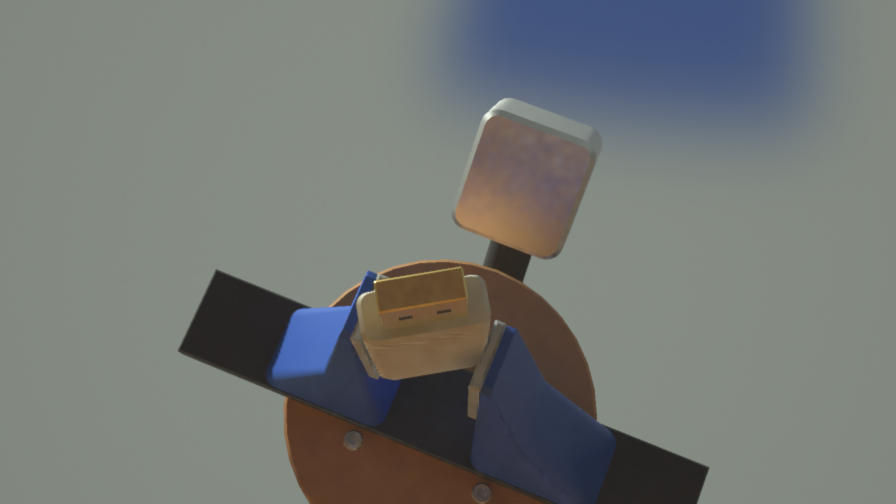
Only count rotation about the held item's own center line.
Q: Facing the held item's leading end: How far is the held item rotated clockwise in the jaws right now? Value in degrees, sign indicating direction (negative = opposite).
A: -32
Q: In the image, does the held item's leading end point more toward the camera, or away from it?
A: toward
